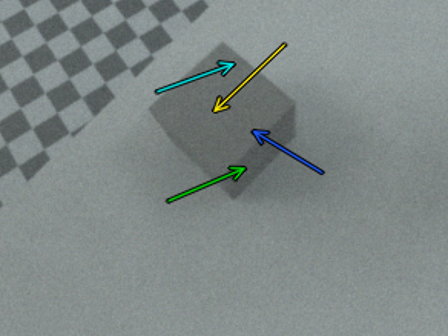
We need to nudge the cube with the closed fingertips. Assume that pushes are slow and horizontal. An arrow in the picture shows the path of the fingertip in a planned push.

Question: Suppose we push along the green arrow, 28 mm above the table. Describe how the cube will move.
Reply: It slides, and turns counterclockwise by about 40° (seen from above).
